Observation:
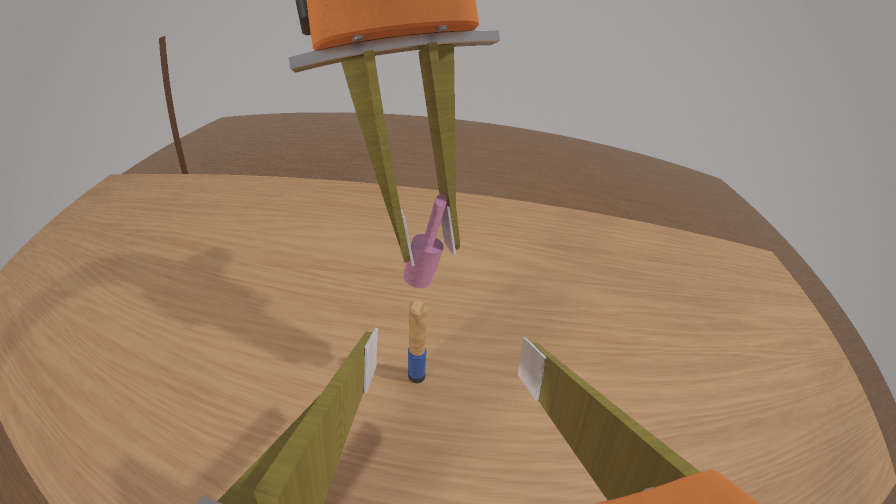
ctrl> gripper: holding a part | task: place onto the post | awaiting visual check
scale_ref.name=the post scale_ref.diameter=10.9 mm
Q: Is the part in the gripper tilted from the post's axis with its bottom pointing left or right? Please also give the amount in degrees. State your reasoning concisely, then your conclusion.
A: Bottom at (417, 278)
30 mm back along its center line: (431, 232)
If it were straight, that would be at (418, 232)
The difference has a component of 12.4 px right
At about 2.03 px/mm, that's 12.4 / 2.03 = 6.1 mm
Its tail end leans asin(6.1 / 30) = 12° that way, so its bottom points left
Answer: left, 12 deg
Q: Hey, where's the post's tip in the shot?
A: (418, 306)
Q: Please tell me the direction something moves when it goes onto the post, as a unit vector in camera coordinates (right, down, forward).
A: [-0.08, 0.79, 0.60]
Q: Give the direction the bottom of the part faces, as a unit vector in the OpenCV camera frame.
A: [-0.28, 0.79, 0.54]
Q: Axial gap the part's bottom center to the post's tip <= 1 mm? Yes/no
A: no
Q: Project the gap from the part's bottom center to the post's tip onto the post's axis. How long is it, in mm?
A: 22.5 mm
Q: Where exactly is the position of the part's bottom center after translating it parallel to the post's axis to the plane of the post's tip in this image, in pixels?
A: (416, 306)
